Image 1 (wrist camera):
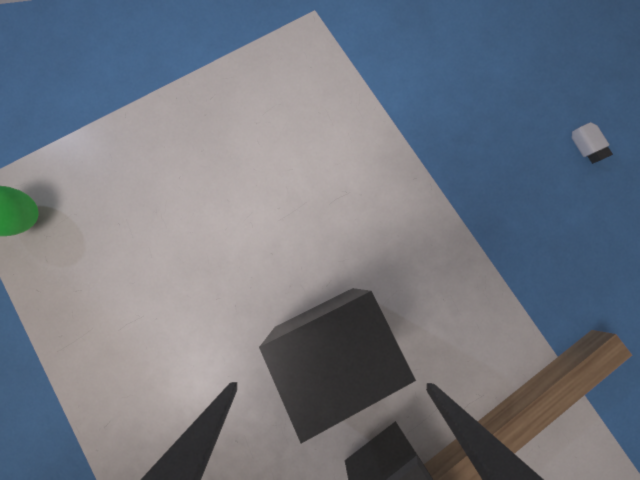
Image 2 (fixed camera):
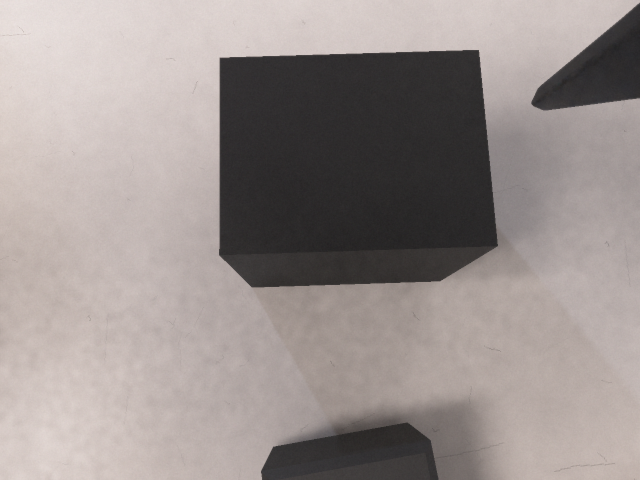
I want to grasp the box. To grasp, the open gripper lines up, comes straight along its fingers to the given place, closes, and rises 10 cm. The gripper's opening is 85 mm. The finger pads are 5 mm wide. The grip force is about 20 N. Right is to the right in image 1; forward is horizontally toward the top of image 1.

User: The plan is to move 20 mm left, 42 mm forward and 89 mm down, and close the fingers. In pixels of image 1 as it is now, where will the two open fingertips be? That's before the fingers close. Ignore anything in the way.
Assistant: (243, 287) and (352, 289)

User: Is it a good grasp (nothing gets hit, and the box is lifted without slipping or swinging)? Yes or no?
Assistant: No

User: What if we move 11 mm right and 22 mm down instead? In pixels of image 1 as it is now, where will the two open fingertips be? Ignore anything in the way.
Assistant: (269, 370) and (429, 371)

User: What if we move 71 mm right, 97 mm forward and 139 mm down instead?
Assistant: (348, 229) and (432, 232)
